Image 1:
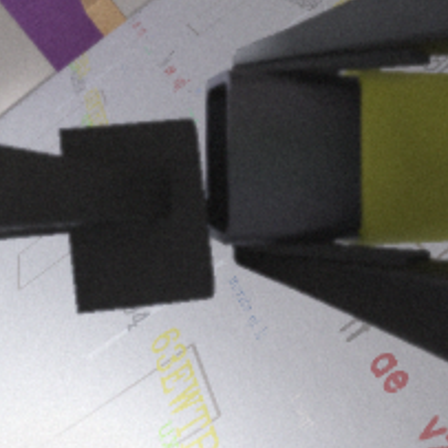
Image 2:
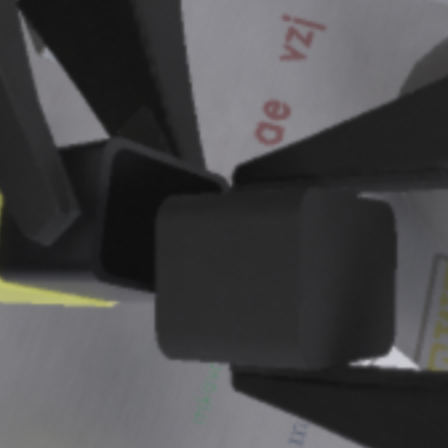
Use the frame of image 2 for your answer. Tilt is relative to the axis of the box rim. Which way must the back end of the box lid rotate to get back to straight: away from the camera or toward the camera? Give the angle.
Toward the camera, 5°

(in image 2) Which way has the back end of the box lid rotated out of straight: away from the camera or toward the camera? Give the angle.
Away from the camera, 5°

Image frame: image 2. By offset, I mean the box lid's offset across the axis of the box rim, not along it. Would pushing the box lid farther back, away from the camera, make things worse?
Yes

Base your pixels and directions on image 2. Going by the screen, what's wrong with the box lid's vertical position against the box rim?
It's low

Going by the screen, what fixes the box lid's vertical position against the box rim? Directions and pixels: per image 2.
Bring it higher

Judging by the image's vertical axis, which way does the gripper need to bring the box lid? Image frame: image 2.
Up

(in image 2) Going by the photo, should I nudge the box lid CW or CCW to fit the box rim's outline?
Nudge it 9° CW.
